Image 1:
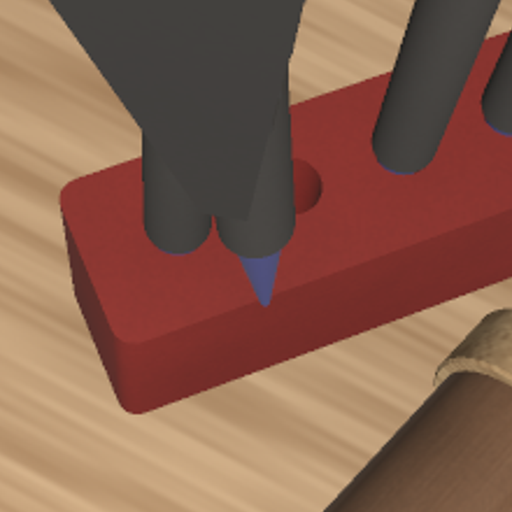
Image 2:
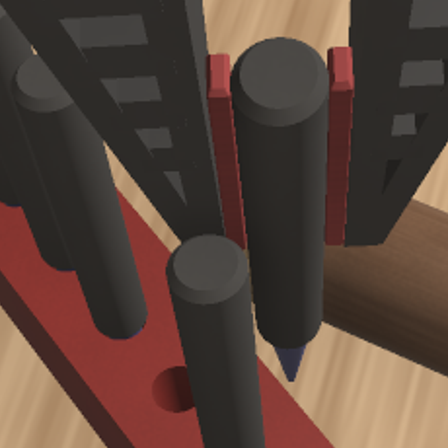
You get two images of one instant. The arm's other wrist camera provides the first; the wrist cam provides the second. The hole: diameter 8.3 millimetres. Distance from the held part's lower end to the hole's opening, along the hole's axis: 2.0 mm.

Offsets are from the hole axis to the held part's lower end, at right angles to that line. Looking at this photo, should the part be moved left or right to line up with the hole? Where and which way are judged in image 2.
It should be moved left.
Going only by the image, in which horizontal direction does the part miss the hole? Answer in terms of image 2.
Rightward
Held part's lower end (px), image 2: (291, 378)
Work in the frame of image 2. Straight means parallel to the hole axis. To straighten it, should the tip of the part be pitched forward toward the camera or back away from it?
The tip should be pitched forward toward the camera.
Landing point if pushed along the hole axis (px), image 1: (263, 307)
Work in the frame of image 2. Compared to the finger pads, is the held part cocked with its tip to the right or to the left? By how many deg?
0°
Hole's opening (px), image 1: (291, 185)
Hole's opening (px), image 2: (177, 389)
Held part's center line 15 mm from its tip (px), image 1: (258, 243)
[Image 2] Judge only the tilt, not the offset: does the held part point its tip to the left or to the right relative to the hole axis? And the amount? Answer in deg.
1° right
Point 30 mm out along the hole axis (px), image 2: (147, 266)
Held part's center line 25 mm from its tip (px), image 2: (288, 299)
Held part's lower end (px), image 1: (265, 301)
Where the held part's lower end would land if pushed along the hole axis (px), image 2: (291, 384)
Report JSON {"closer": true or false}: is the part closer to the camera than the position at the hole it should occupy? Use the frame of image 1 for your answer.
{"closer": true}
